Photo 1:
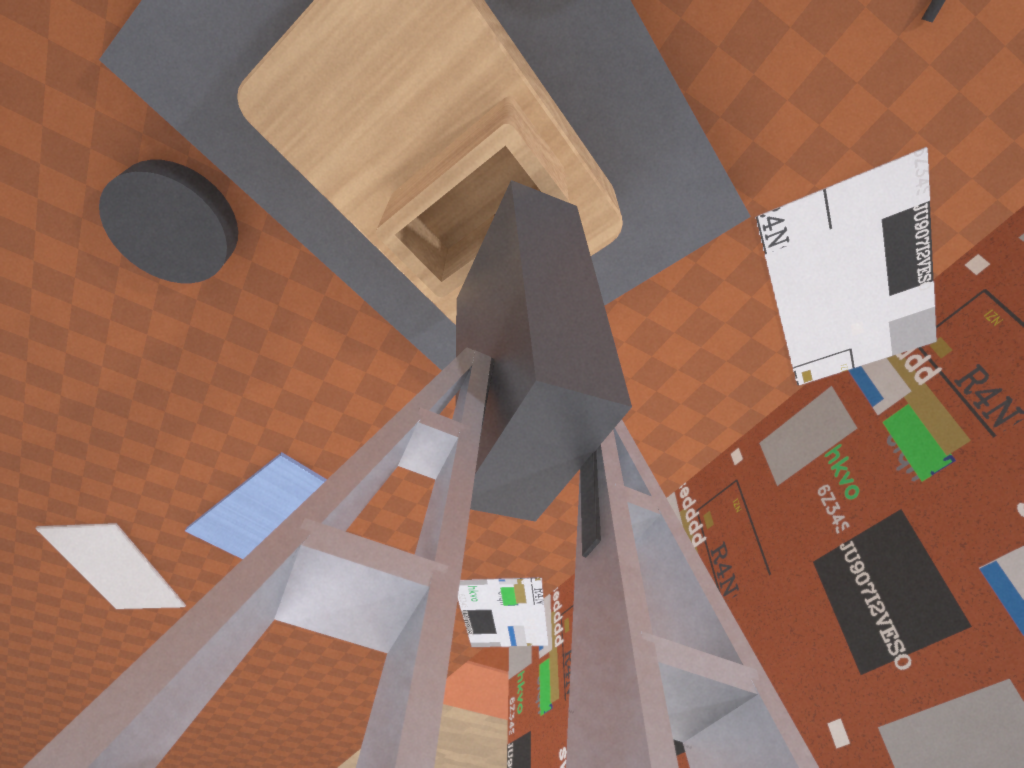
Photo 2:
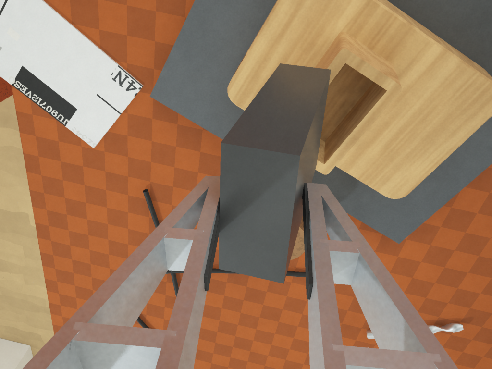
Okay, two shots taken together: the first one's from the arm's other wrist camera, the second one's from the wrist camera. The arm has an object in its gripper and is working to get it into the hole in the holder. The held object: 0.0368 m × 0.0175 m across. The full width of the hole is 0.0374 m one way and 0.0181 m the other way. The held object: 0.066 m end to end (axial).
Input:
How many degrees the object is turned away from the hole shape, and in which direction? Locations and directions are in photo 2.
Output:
28° counterclockwise

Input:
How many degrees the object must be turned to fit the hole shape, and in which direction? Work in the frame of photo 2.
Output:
28° clockwise
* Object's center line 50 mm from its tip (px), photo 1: (528, 396)
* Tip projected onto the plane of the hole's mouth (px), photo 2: (300, 109)
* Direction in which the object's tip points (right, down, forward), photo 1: [-0.06, -0.71, 0.70]

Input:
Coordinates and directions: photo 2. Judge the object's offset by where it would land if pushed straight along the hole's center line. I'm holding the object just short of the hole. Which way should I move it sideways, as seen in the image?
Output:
Right.
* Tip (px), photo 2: (299, 116)
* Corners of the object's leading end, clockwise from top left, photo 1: (511, 179), (577, 205), (515, 317), (456, 298)
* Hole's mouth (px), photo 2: (334, 117)
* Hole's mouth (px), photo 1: (470, 219)

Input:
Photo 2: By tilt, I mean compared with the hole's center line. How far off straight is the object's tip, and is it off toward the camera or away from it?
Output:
3°, away from the camera

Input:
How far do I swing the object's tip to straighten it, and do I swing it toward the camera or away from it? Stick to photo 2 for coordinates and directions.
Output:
3°, toward the camera
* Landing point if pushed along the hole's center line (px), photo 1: (513, 243)

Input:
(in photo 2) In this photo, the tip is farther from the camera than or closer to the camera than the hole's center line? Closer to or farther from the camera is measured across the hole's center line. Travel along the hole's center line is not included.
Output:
Closer
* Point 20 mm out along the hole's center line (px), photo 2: (334, 142)
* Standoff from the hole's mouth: 0.6 cm
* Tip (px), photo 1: (513, 255)
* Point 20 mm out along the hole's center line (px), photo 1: (464, 257)

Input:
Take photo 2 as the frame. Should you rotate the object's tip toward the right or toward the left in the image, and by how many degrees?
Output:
Toward the left, 6°

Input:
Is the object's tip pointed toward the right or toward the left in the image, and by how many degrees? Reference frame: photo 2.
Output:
Toward the right, 6°

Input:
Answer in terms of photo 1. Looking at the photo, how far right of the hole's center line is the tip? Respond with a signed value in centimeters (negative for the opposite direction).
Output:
+1.2
